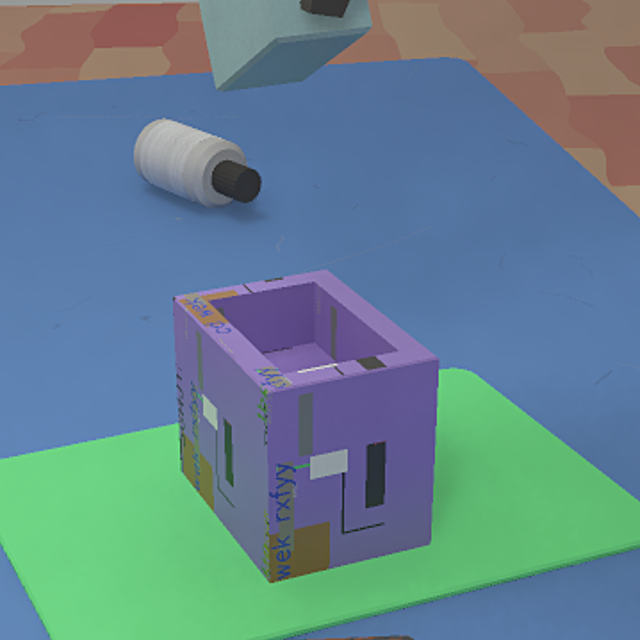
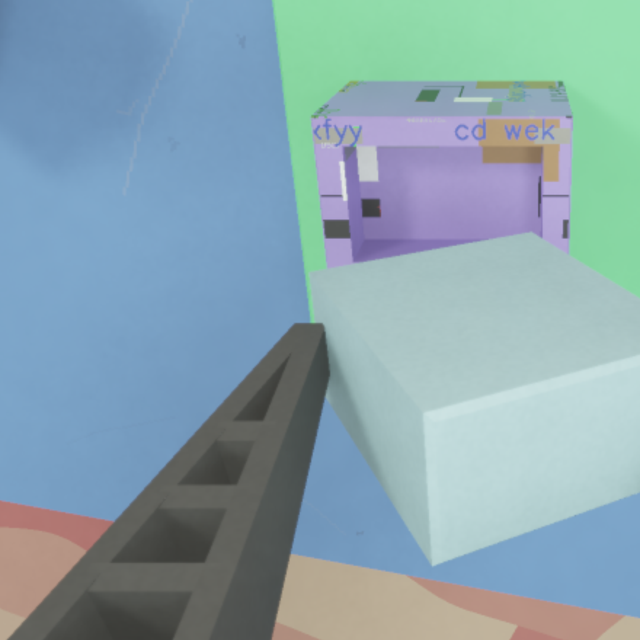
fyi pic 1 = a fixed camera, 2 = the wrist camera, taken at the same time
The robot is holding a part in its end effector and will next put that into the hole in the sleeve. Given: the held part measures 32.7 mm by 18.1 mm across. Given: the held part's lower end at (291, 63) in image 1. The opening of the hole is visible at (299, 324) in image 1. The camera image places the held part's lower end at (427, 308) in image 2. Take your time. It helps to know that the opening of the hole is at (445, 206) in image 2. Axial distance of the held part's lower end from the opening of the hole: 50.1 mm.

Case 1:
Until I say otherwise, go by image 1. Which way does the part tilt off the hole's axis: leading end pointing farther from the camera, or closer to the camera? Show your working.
If it were straight, the part would be seen about 76° from end-on
It's seen about 102° from end-on
Its back end leans 102 - 76 = 26° farther from the camera, so its leading end points closer to the camera
=> Closer
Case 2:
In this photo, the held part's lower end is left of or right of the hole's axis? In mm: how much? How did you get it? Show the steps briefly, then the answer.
Leading end at (291, 63), hole at (299, 324)
Gap along the axis ≈ 50.1 mm
Pushed straight in, it lands at (293, 322)
Its miss has a component of 6.3 px left
Scale that way ≈ 5.1 px/mm
Offset = 6.3 / 5.1 = 1.2 mm
=> Left, 1.2 mm
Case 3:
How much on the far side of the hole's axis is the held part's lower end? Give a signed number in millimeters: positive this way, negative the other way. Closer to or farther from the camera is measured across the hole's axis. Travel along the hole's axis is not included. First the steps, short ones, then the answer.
Image 1: leading end at (291, 63), hole at (299, 324)
Image 2: leading end at (427, 308), hole at (445, 206)
Let g be the gap along the axis, d the offset away from image 1's camera, and s the offset to the right in image 1
s ≈ -1.2 mm
In image 1 it looks 46.5 mm out along the axis: 0.92 g + 0.4 d = 46.5
In image 2 it looks 1.4 mm across the axis (right is positive): 0.99 d - 0.12 s = 1.4
Solving: g = 50.0 mm, d = 1.3 mm
=> 1.3
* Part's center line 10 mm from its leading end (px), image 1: (280, 7)
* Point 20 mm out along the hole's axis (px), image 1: (299, 226)
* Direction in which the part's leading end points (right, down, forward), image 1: [0.20, 0.98, 0.08]
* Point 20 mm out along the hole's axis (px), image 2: (435, 240)
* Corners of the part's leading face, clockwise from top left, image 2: (313, 274), (524, 236), (523, 337), (326, 384)
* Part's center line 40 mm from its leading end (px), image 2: (575, 449)
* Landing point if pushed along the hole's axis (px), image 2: (453, 203)
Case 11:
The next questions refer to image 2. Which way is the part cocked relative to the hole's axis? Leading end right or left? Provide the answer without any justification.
Left
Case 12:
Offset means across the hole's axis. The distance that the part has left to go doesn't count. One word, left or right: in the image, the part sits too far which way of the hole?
right
